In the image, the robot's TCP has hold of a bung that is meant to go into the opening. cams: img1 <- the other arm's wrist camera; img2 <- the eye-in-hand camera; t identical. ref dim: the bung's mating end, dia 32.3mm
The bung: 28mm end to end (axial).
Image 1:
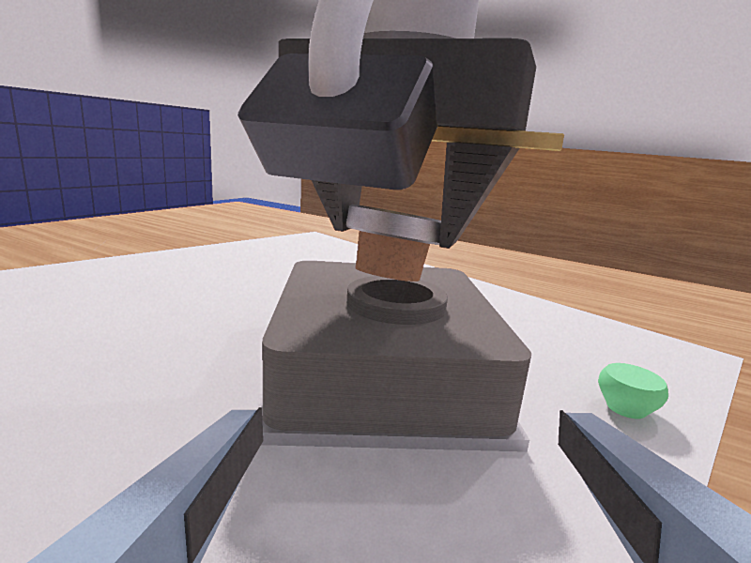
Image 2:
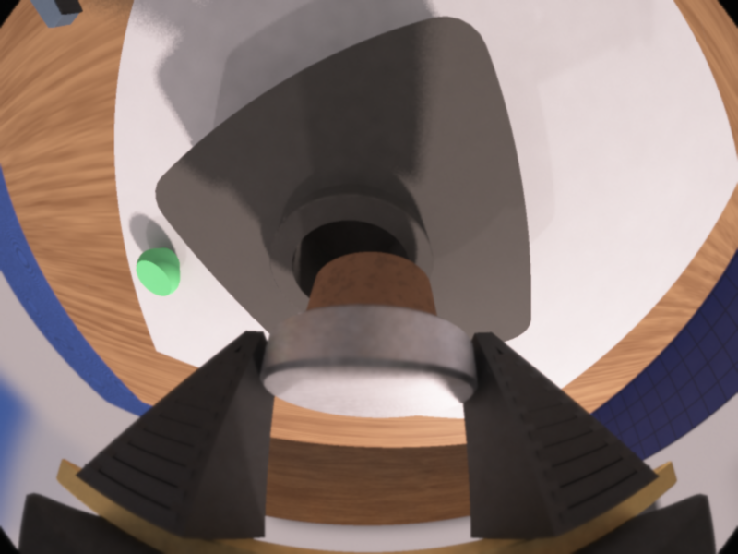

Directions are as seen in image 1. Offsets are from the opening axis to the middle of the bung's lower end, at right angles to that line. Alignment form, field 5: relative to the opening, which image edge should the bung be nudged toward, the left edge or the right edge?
Right edge

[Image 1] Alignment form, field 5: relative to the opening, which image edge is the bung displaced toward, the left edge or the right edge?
Left edge

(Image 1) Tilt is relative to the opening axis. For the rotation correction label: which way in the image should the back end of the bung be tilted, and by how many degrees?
Left, 6°

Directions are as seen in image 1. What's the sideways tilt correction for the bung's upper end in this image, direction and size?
Left, 6°

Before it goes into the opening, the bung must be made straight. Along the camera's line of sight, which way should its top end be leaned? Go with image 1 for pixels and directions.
Toward the camera

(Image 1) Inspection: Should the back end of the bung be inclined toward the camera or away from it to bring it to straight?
The back end should be inclined 10° toward the camera.

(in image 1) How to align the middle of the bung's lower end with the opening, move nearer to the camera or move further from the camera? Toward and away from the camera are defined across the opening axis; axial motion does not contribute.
Nearer

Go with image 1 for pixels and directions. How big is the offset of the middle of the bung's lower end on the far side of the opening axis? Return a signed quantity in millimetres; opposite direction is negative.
3
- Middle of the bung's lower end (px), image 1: (387, 274)
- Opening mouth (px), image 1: (397, 290)
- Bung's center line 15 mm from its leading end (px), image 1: (393, 241)
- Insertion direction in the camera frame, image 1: [-0.08, 0.95, 0.31]
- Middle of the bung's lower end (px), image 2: (372, 292)
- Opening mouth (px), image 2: (350, 272)
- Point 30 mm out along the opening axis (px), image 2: (343, 368)
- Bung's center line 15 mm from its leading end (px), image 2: (370, 345)
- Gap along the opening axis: 7 mm
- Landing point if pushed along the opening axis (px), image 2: (372, 276)
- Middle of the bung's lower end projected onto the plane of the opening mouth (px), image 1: (386, 287)
